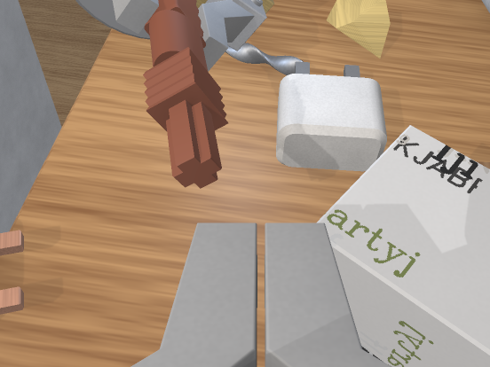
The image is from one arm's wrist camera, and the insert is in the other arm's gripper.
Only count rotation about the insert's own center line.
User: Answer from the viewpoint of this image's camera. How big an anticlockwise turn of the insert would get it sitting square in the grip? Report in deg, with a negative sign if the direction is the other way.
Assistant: 22
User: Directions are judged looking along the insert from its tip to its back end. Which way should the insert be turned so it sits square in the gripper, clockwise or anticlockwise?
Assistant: anticlockwise
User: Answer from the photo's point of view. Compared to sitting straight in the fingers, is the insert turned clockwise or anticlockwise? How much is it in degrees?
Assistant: clockwise, 22°
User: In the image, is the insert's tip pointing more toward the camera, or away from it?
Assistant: toward
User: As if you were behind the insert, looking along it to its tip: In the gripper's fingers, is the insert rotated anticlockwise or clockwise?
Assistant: anticlockwise
